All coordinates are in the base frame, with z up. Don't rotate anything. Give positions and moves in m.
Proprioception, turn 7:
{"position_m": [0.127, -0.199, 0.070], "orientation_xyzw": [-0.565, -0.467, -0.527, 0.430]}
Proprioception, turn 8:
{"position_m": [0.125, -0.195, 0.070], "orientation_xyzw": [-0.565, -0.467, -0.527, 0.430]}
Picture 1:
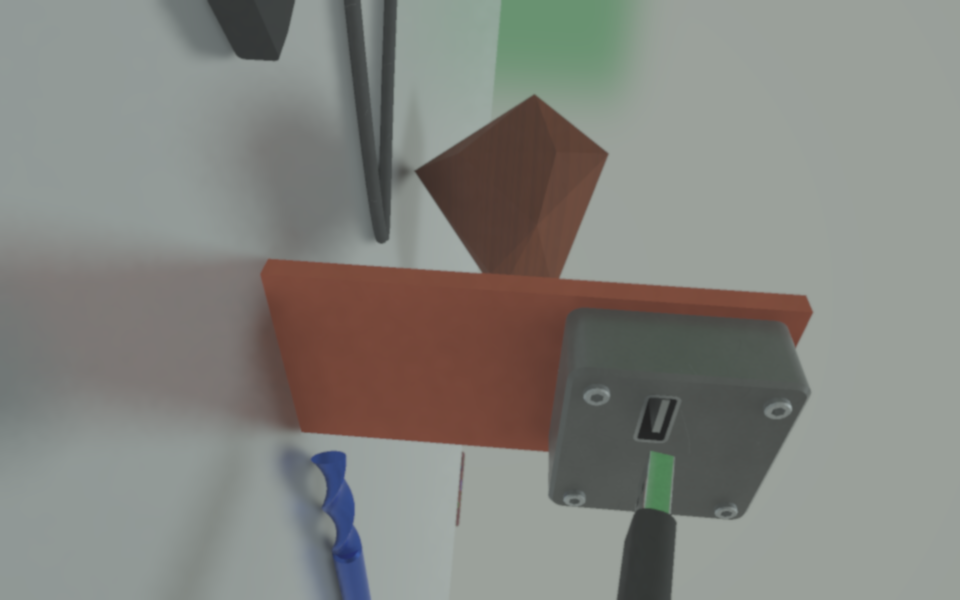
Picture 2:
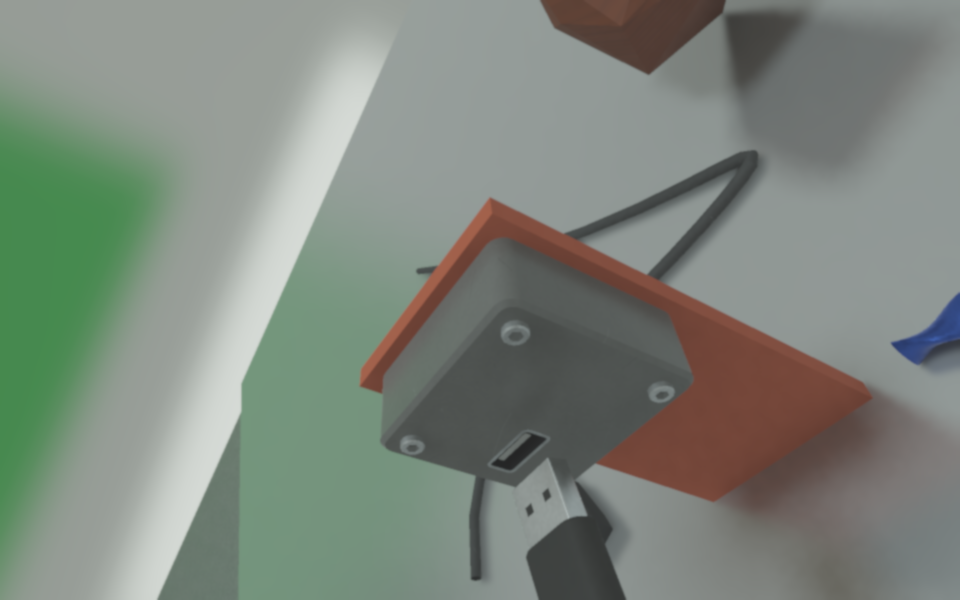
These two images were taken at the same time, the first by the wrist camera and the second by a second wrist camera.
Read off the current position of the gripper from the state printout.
[0.125, -0.195, 0.070]
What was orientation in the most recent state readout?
[-0.565, -0.467, -0.527, 0.430]
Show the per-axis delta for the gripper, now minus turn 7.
[-0.002, 0.004, 0.000]
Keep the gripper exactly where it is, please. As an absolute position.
[0.125, -0.195, 0.070]
